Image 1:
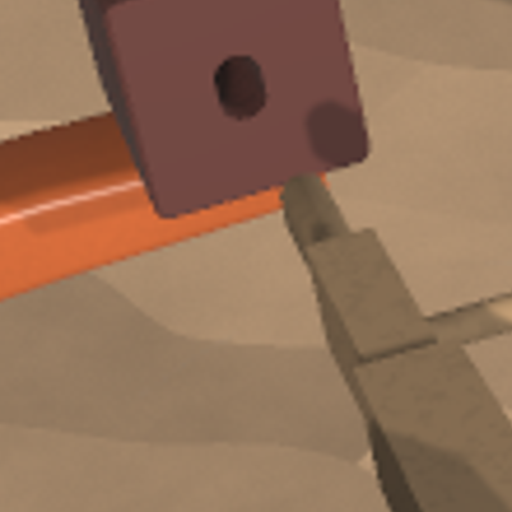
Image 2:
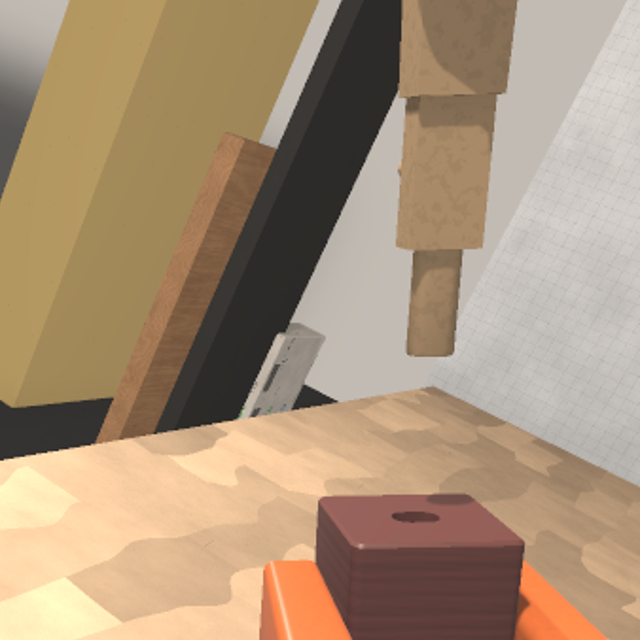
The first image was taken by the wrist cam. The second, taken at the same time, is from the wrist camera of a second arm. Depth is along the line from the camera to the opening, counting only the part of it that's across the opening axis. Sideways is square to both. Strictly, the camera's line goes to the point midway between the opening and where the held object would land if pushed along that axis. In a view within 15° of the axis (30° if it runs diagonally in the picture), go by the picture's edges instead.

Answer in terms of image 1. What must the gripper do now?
It's lined up and straight, so push it straight in.
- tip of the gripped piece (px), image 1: [305, 204]
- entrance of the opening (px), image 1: [240, 87]
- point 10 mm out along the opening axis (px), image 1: [272, 146]
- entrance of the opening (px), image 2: [415, 517]
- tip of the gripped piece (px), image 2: [429, 354]
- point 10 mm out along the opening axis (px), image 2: [422, 432]
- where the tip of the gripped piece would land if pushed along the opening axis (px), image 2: [416, 516]
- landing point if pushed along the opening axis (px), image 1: [242, 88]
